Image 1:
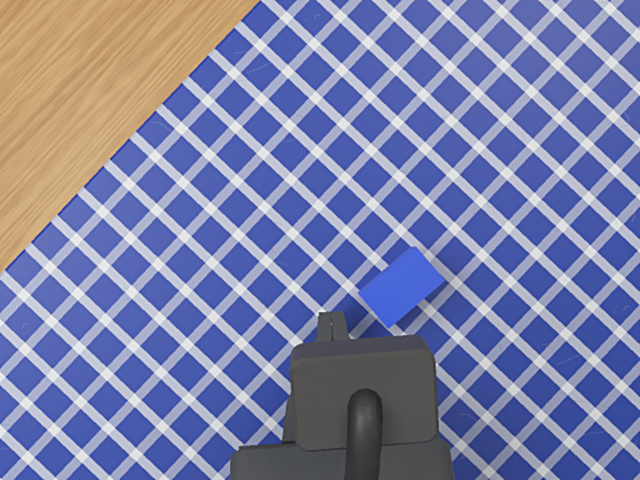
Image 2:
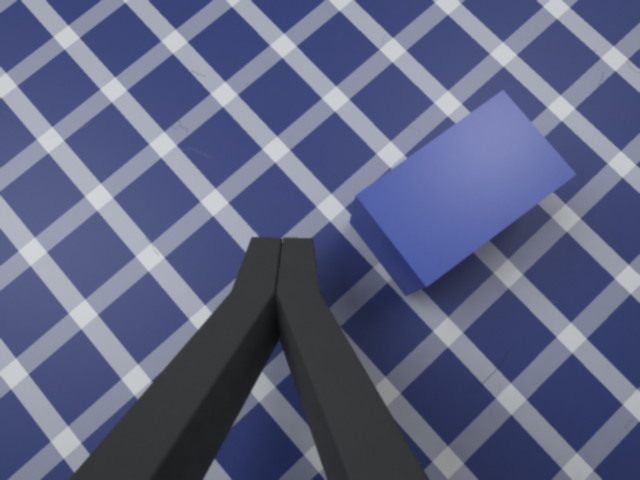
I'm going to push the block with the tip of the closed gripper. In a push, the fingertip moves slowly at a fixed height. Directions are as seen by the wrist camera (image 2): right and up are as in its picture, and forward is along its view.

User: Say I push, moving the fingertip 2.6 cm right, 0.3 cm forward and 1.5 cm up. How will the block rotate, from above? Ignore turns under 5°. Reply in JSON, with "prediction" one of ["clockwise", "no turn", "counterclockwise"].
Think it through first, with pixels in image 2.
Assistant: The push goes from [283, 263] to [391, 200].
In image 2, it goes mostly right.
The center of mass is at [450, 201].
The push's line passes above the center of mass.
Pushing right, above the center of mass, turns it clockwise.
Answer: {"prediction": "clockwise"}
